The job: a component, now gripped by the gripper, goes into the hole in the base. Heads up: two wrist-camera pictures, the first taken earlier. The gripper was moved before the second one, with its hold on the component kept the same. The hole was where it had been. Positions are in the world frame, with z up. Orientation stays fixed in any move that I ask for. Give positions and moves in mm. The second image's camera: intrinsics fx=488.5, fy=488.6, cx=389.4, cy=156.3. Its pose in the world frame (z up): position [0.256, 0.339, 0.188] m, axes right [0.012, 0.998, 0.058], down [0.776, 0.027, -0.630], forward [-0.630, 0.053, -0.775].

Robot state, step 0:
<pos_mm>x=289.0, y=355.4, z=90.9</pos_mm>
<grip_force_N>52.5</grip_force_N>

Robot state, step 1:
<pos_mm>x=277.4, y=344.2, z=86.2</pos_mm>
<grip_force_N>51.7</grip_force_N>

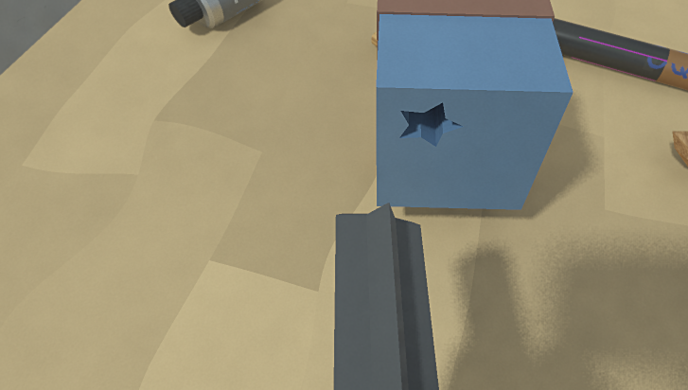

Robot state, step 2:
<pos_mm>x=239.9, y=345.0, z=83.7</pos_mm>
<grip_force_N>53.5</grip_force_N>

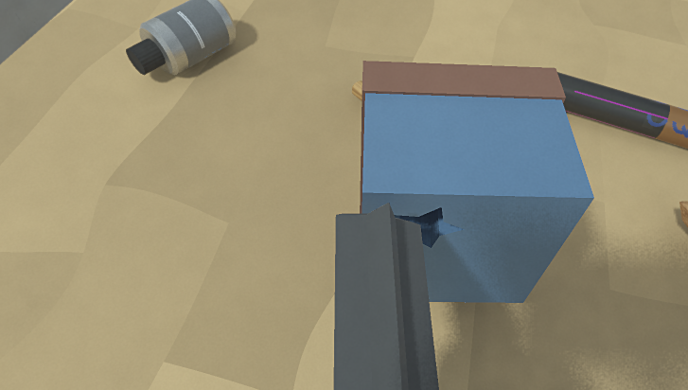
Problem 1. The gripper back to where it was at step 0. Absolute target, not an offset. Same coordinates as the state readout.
x=289.0, y=355.4, z=90.9
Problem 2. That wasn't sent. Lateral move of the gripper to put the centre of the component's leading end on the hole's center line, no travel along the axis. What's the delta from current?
x=0.0, y=13.5, z=-13.4
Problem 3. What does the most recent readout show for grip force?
53.5 N
